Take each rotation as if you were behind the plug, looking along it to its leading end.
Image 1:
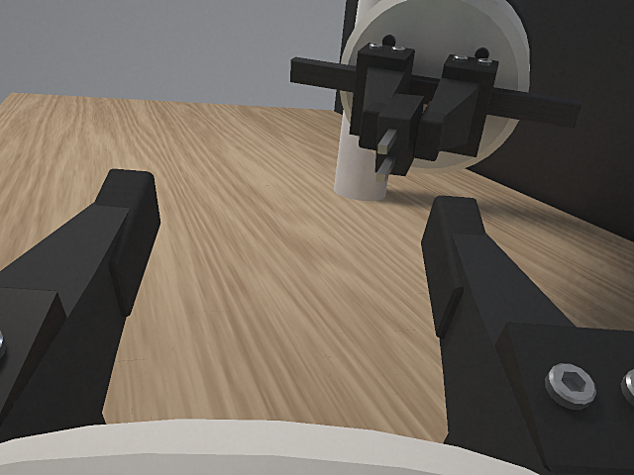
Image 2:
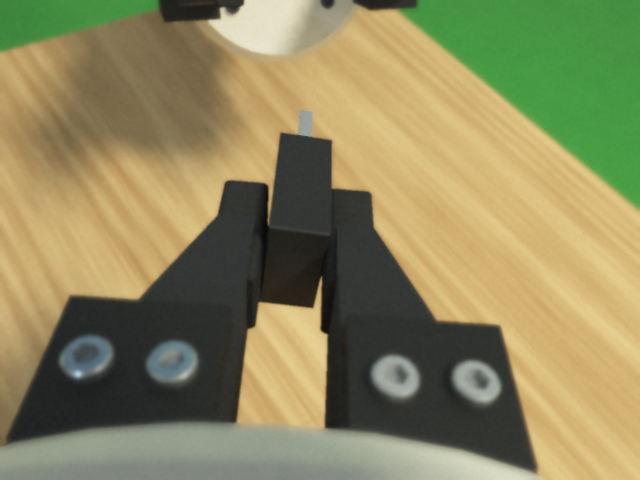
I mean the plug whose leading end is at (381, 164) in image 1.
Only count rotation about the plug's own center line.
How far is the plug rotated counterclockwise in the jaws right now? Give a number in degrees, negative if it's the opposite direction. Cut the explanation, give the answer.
-4
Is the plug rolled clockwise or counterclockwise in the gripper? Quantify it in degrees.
clockwise, 4°
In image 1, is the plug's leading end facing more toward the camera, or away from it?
toward
